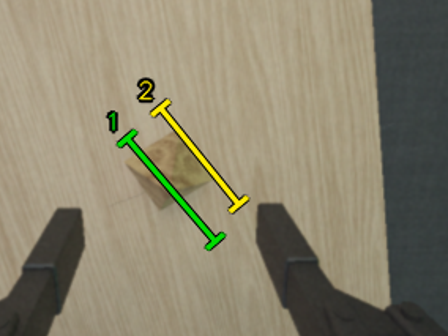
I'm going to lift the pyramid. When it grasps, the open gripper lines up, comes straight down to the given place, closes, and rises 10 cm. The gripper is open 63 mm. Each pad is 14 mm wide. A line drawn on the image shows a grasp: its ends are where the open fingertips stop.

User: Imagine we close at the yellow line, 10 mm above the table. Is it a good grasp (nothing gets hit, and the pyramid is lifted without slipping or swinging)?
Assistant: No.
